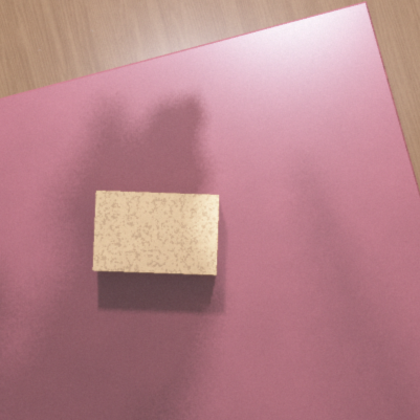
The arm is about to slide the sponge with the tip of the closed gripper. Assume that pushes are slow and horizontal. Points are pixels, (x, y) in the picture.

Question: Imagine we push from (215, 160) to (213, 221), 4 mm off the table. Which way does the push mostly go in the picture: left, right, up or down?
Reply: down

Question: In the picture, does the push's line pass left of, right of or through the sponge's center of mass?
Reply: Right of it

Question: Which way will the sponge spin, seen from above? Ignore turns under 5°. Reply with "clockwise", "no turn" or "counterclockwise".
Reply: clockwise
